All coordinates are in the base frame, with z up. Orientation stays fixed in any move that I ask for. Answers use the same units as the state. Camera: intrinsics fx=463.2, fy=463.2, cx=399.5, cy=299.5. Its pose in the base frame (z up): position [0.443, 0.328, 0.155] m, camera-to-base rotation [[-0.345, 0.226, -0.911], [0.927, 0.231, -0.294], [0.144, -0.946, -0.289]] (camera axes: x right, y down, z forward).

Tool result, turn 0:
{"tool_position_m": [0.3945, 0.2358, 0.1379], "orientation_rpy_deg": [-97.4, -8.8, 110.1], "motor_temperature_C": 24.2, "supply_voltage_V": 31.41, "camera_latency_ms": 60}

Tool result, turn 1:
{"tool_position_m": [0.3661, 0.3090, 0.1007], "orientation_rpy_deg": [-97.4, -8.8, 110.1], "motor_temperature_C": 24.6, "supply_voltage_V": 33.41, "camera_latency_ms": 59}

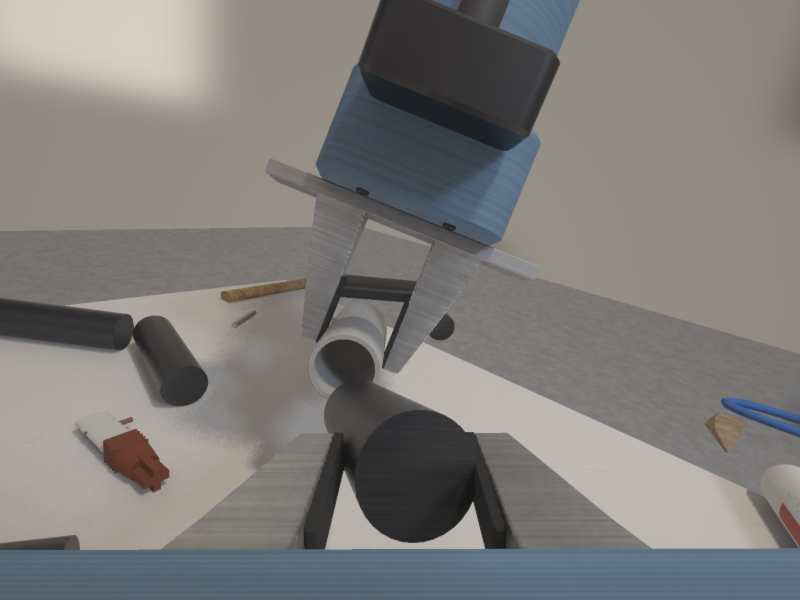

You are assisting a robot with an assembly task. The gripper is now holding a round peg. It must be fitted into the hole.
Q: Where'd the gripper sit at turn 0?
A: [0.3945, 0.2358, 0.1379]
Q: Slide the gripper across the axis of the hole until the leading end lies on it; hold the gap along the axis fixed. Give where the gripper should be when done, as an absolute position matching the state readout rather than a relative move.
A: [0.3677, 0.3015, 0.1078]
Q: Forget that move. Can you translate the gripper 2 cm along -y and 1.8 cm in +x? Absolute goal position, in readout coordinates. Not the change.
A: [0.3841, 0.2890, 0.1007]
